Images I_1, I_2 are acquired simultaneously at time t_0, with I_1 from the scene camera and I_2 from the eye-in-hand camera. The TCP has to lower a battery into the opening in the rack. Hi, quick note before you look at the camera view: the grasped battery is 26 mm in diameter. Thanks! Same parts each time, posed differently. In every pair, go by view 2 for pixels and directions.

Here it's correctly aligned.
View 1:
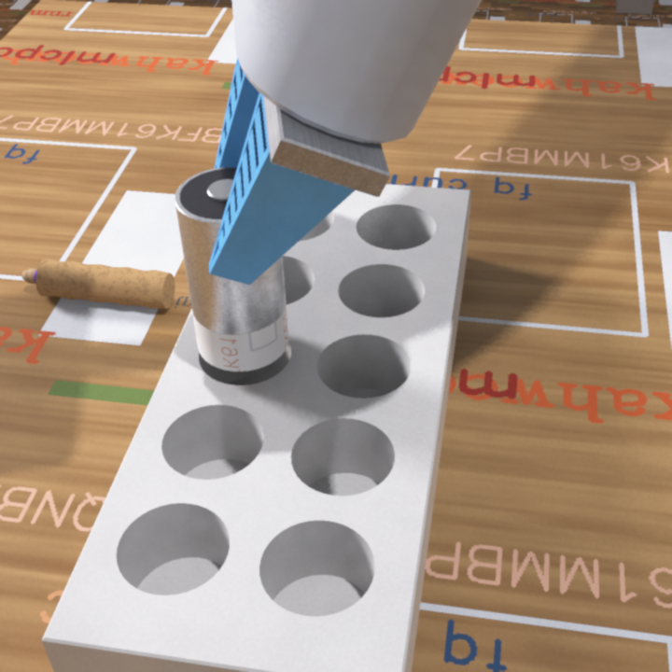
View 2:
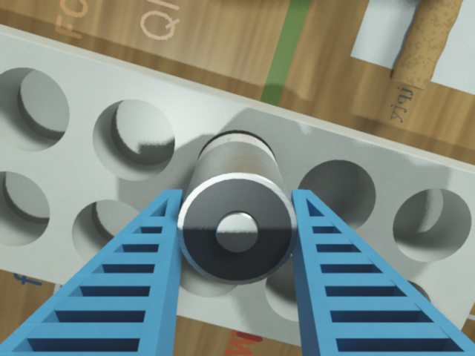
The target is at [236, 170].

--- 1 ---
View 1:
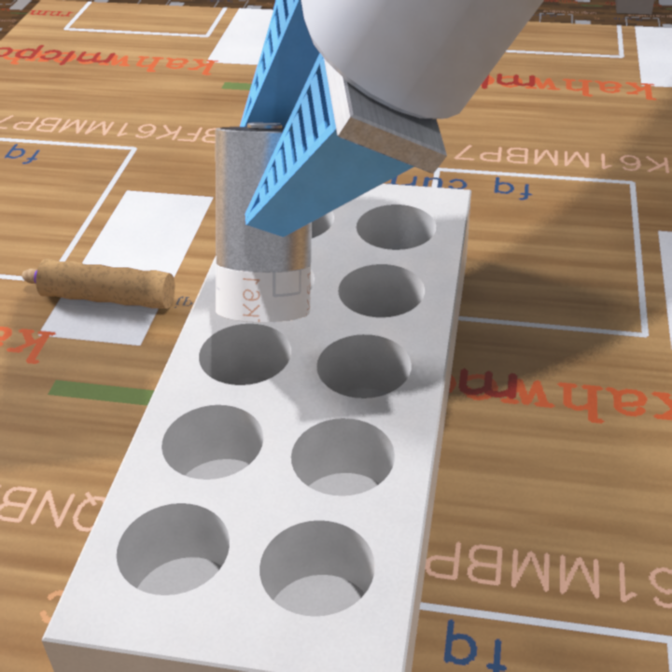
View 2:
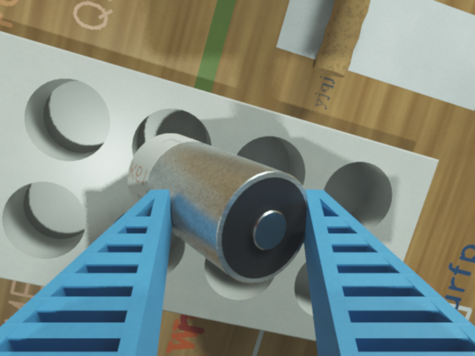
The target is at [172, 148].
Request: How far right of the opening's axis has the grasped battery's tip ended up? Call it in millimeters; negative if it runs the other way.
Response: -1.6
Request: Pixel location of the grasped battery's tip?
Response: [167, 175]

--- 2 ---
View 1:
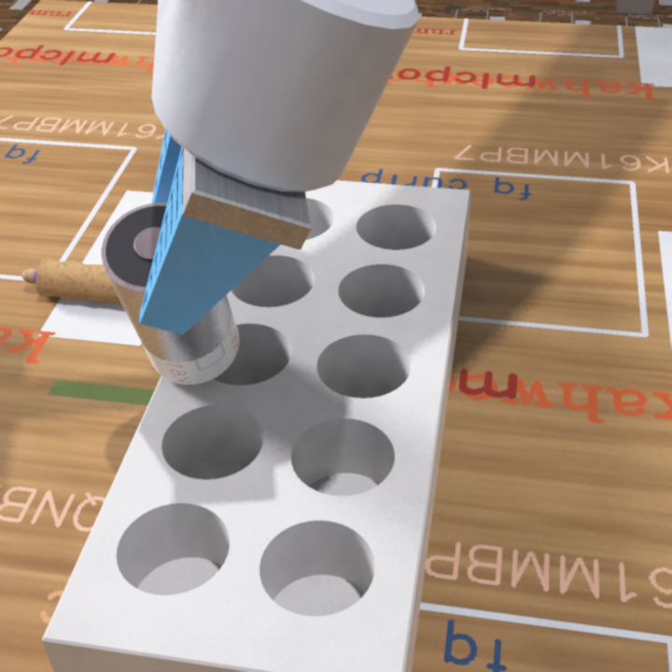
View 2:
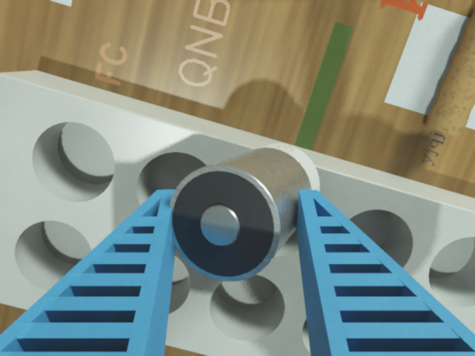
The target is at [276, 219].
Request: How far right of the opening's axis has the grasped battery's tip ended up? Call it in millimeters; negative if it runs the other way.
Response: 3.8
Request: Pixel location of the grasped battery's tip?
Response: [278, 183]

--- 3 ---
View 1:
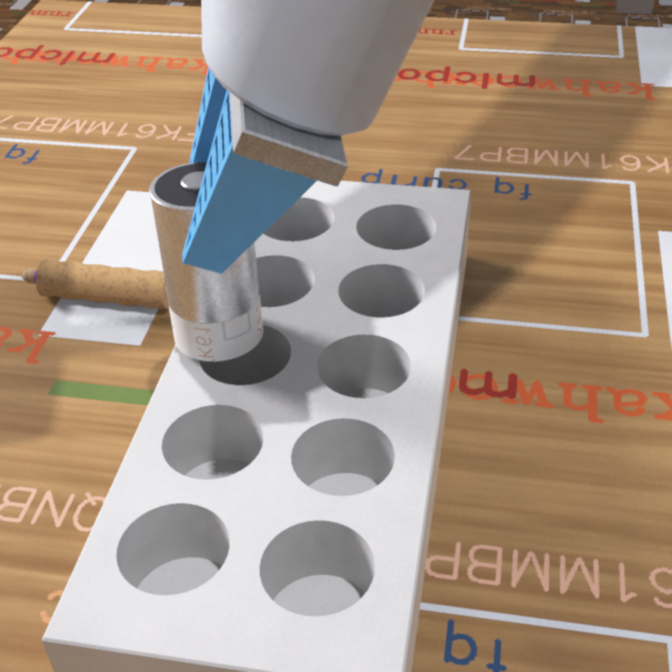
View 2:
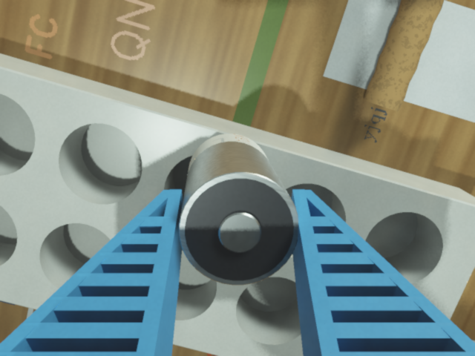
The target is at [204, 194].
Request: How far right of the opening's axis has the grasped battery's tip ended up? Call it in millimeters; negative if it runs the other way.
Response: 6.8
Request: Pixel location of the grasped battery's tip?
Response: [229, 173]

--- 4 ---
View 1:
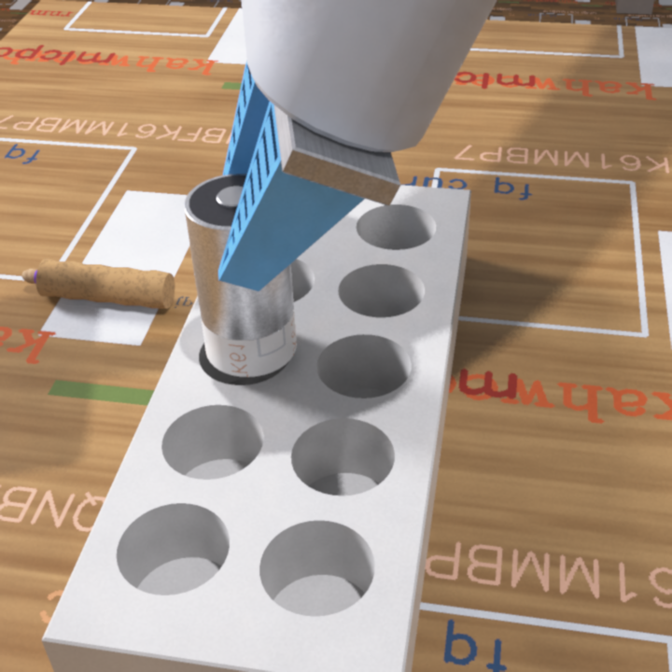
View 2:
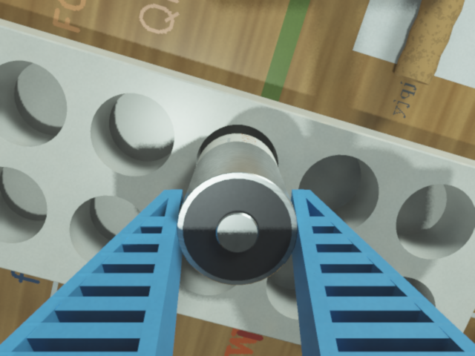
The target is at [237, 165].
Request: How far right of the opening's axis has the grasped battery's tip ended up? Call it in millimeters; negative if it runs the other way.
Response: -0.2
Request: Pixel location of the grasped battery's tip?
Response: [236, 173]

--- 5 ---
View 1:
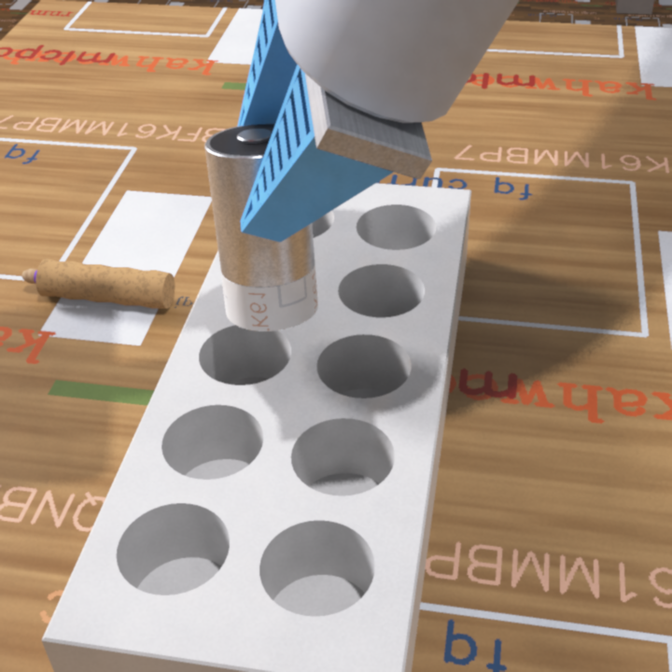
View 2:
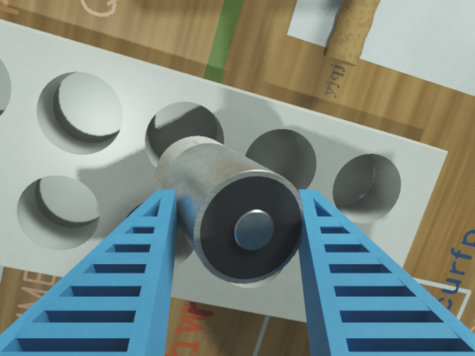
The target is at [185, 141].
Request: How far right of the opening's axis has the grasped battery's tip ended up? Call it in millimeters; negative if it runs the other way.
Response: 2.5
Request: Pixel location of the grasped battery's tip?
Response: [195, 176]
